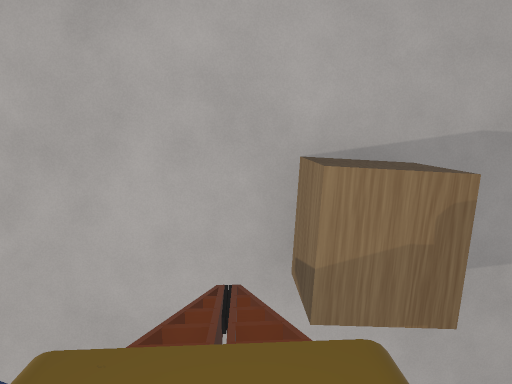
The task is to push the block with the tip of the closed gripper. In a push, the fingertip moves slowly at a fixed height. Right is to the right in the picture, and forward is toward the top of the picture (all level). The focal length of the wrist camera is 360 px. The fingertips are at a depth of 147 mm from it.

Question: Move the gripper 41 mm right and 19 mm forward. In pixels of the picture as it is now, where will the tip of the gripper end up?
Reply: (330, 244)

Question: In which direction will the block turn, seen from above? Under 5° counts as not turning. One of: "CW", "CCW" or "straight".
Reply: straight
